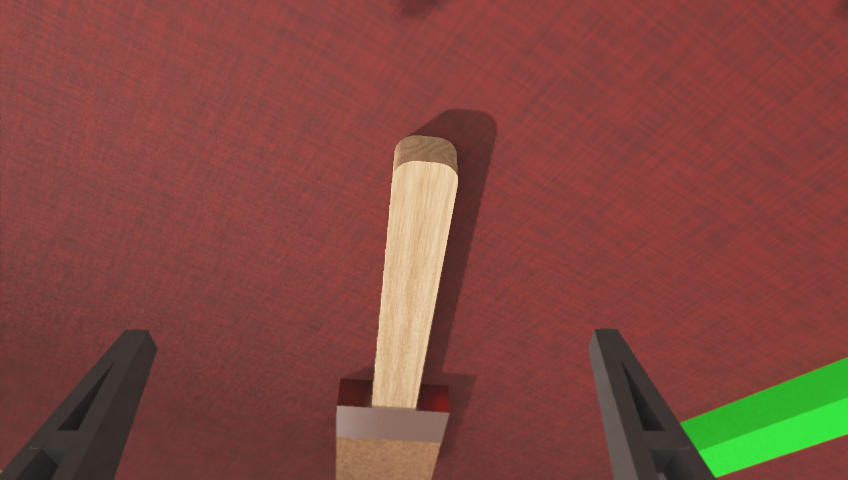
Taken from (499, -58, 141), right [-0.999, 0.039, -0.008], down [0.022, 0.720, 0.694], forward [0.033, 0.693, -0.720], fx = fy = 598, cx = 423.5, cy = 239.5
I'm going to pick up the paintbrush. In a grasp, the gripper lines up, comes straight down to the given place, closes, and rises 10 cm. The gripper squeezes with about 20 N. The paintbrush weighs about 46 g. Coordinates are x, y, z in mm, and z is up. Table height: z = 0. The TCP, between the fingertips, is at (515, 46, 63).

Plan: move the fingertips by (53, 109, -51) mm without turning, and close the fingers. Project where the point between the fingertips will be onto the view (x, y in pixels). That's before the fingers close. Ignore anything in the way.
(276, 401)

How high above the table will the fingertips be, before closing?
12 mm

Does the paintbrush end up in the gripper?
No.

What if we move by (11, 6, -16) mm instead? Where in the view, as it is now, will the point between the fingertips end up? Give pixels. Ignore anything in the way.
(334, 299)

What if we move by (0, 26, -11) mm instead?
(384, 366)
